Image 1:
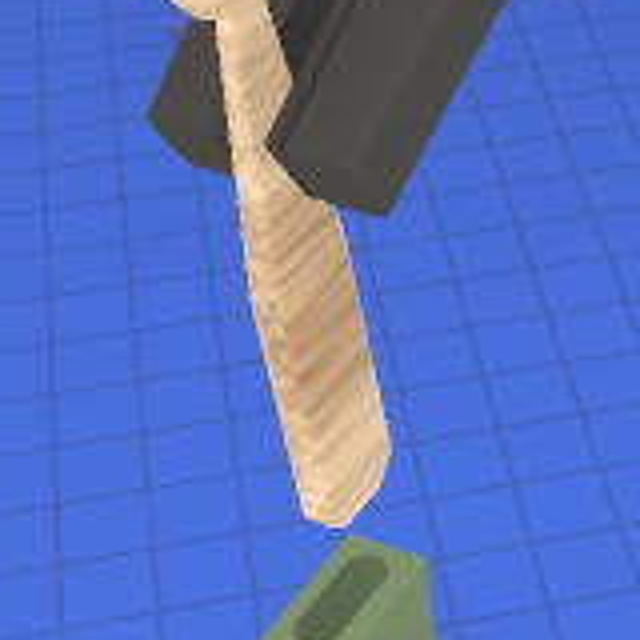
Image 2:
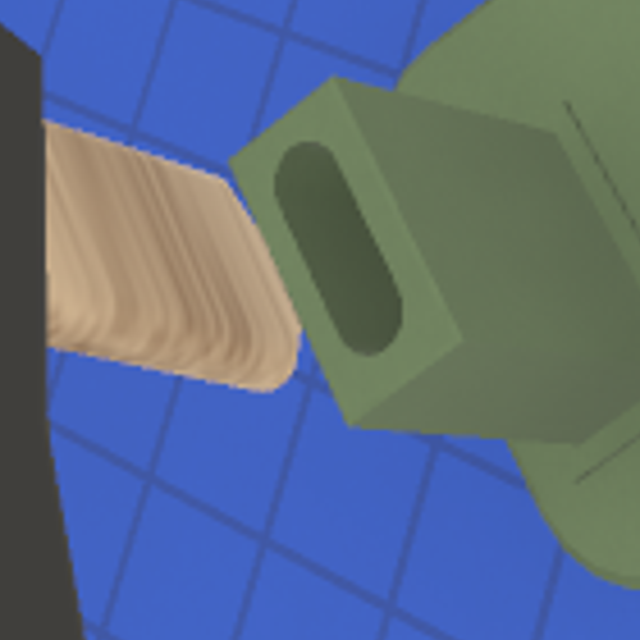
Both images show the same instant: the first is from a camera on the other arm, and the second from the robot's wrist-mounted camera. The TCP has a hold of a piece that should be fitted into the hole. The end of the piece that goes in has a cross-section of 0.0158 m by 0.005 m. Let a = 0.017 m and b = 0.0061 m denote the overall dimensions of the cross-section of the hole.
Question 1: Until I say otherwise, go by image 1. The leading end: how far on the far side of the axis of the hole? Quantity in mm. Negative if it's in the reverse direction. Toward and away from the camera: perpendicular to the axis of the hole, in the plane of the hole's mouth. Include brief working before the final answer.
Image 1: leading end at (353, 504), hole at (341, 599)
Image 2: leading end at (264, 288), hole at (337, 245)
Let g be the gap along the axis, d the offset away from image 1's camera, and s the offset to the right in image 1
s ≈ 2.9 mm
In image 1 it looks 11.3 mm out along the axis: 0.72 g + 0.69 d = 11.3
In image 2 it looks 4.7 mm out along the axis: 0.55 g - 0.81 d + 0.19 s = 4.7
Solving: g = 12.5 mm, d = 3.4 mm
Answer: 3.4
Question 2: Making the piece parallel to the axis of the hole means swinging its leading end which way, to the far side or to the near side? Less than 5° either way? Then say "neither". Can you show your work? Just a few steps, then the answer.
If it were straight, the piece would be seen about 48° from end-on
It's seen about 51° from end-on
Its rear end leans 51 - 48 = 3° to the far side, so its leading end points to the near side
Answer: neither
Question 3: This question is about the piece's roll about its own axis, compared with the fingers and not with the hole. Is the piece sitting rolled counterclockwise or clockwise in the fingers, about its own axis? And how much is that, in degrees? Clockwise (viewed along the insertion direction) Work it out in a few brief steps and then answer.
Across its leading end, its midline runs from (343, 501) to (363, 506)
Square in the fingers, that would run from (343, 501) to (363, 506)
So it's rolled about 0°
Answer: 0°
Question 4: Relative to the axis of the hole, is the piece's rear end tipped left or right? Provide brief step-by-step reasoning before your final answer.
Leading end at (353, 504)
50 mm back along its center line: (275, 162)
If it were straight, that would be at (311, 169)
The difference has a component of 35.0 px left
At about 9.12 px/mm, that's 35.0 / 9.12 = 3.8 mm
Its rear end leans asin(3.8 / 50) = 4° that way, so its leading end points right
Answer: Left
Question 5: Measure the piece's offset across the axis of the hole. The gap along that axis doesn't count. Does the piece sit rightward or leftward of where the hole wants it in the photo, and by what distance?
Rightward, 2.9 mm
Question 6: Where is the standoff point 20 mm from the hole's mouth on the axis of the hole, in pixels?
(325, 480)
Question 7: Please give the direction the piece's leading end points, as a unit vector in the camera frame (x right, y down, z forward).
[0.08, 0.84, 0.54]
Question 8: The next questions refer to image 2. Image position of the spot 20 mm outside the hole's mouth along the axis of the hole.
(180, 219)
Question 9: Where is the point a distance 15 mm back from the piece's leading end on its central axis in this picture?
(150, 257)
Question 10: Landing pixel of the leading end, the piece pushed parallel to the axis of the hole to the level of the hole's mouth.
(359, 301)
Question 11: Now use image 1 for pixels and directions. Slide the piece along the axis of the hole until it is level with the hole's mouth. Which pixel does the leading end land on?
(362, 577)
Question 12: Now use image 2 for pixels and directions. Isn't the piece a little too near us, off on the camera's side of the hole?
Yes
